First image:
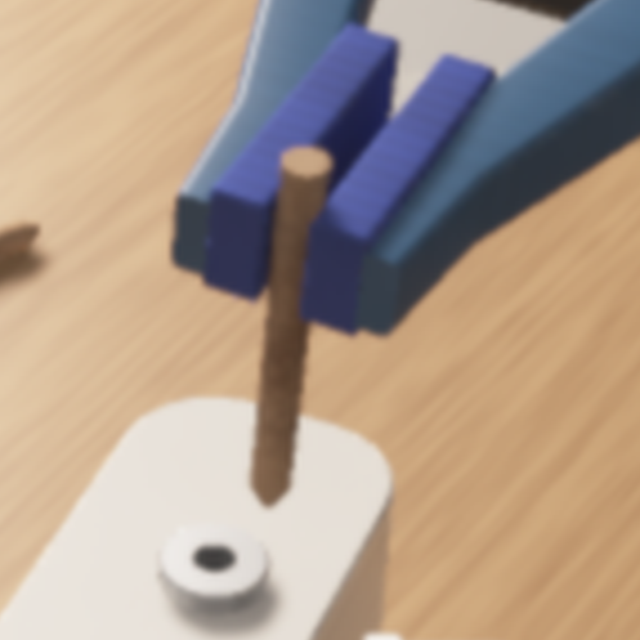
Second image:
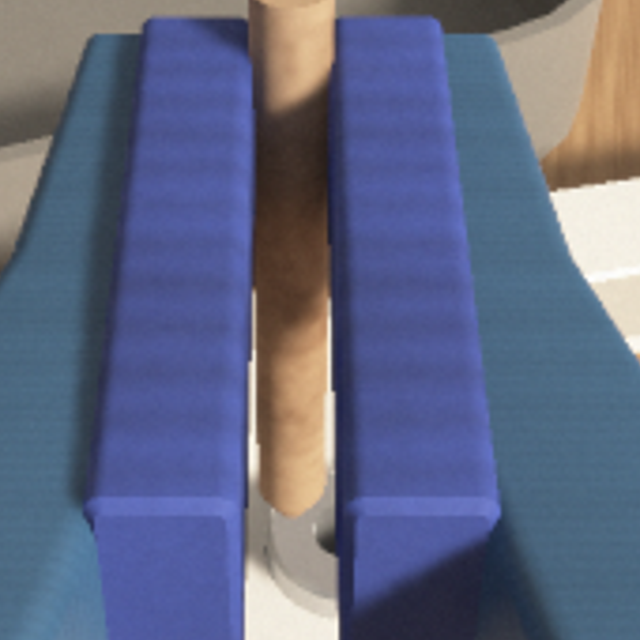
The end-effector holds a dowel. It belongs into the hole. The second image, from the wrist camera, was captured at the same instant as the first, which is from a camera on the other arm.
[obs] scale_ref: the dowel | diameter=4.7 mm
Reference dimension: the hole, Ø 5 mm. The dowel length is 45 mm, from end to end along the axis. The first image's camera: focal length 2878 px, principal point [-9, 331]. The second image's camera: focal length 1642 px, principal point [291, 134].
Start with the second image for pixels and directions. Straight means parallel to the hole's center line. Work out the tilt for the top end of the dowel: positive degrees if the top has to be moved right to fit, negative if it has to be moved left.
+3°
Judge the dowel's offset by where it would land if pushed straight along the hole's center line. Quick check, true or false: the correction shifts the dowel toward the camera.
False
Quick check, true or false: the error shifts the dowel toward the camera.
True
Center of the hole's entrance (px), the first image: [214, 558]
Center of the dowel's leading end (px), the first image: [268, 504]
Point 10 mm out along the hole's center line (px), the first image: [216, 487]
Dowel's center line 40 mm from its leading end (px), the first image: [301, 200]
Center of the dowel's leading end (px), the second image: [291, 509]
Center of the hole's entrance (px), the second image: [346, 530]
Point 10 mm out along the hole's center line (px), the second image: [357, 443]
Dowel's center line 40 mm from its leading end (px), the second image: [291, 53]
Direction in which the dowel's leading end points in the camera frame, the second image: [0.00, 0.78, 0.63]
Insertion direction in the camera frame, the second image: [-0.06, 0.77, 0.63]
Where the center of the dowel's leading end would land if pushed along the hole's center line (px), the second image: [286, 567]
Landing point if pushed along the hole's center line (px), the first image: [266, 551]
